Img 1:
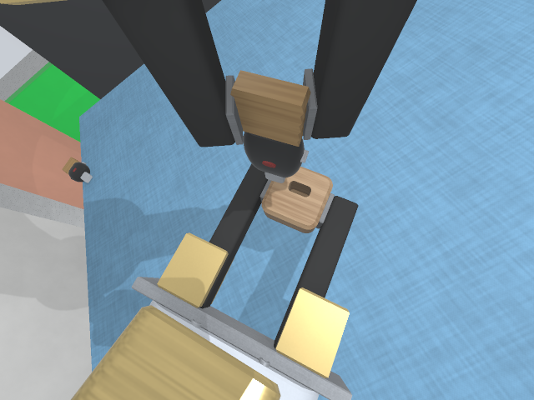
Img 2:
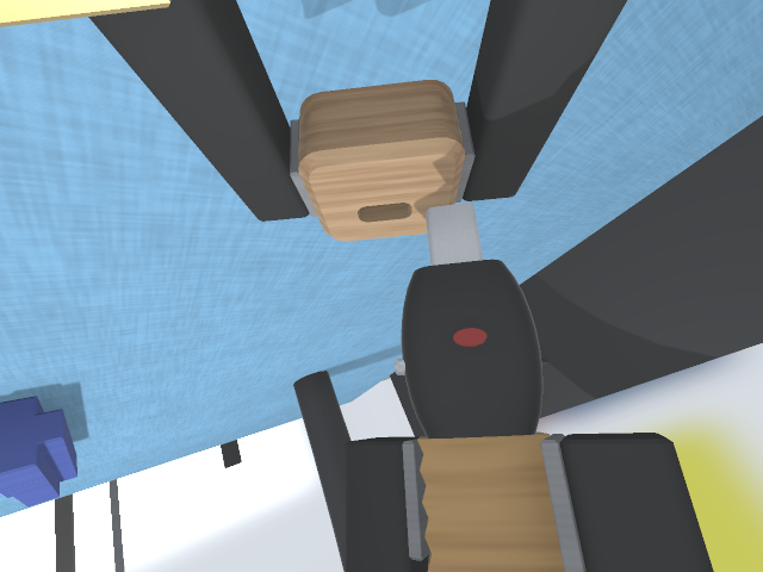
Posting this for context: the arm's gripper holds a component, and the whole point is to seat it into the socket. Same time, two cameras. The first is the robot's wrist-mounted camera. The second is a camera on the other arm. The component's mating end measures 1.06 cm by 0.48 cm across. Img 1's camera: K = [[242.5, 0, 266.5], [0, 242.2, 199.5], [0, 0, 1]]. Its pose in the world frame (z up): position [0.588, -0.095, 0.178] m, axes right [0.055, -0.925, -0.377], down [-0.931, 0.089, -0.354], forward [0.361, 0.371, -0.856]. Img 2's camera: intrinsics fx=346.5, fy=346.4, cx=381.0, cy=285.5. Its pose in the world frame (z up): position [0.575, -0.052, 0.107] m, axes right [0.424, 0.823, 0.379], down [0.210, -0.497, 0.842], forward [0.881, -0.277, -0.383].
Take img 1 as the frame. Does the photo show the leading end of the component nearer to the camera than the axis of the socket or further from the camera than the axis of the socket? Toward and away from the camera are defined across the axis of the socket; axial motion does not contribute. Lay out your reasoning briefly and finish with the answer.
Img 1: tip at (275, 177), socket at (299, 188)
Img 2: tip at (449, 210), socket at (385, 212)
Let g be the gap along the axis, d the offset away from img 1's camera, and s the offset to the right in img 1
s ≈ -12.8 mm
In img 1 it looks 4.5 mm out along the axis: 0.31 g + 0.94 d + 0.15 s = 4.5
In img 2 it looks 0.8 mm out along the axis: 0.83 g + 0.5 d + 0.24 s = 0.8
Solving: g = 0.7 mm, d = 6.6 mm
Answer: further
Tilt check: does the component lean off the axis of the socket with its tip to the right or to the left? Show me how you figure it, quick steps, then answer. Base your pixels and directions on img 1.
Tip at (275, 177)
50 mm back along its center line: (272, 124)
If it were straight, that would be at (267, 125)
The difference has a component of 4.9 px to the right
At about 2.92 px/mm, that's 4.9 / 2.92 = 1.7 mm
Its tail end leans asin(1.7 / 50) = 2° that way, so its tip points to the left
Answer: left
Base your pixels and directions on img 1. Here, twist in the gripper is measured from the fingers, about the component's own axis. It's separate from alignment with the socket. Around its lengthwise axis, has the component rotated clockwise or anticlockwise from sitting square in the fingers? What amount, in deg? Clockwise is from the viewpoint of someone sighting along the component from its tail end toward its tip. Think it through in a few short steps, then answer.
Across its tip, its midline runs from (266, 174) to (284, 180)
Square in the fingers, that would run from (266, 178) to (284, 176)
So it's rolled about 22° clockwise
Answer: clockwise, 22°
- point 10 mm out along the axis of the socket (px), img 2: (388, 252)
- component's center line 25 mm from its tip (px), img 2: (463, 318)
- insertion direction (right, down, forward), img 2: [-0.07, -0.92, 0.37]
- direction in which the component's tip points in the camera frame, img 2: [-0.05, -0.93, 0.35]
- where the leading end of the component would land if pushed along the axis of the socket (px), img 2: (449, 208)
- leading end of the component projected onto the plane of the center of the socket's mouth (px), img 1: (275, 177)
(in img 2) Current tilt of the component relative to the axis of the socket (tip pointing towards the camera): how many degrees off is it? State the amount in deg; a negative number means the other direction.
1
